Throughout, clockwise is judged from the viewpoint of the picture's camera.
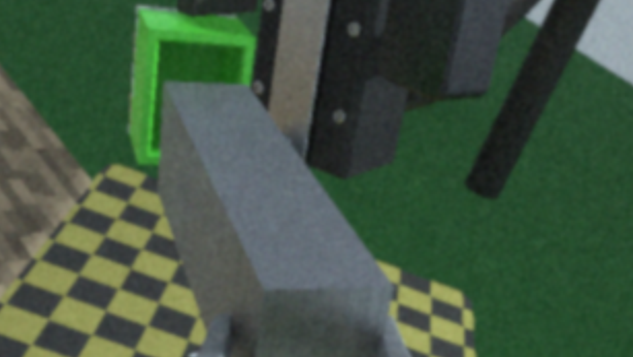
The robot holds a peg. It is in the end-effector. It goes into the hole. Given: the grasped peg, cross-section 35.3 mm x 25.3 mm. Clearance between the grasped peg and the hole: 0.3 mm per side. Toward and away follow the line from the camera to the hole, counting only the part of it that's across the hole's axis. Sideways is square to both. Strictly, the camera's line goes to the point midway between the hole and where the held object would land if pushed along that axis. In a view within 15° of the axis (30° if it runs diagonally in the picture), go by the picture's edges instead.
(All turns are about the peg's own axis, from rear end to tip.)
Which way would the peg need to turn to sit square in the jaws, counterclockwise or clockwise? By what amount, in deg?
counterclockwise, 7 degrees
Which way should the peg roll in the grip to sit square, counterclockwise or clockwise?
counterclockwise
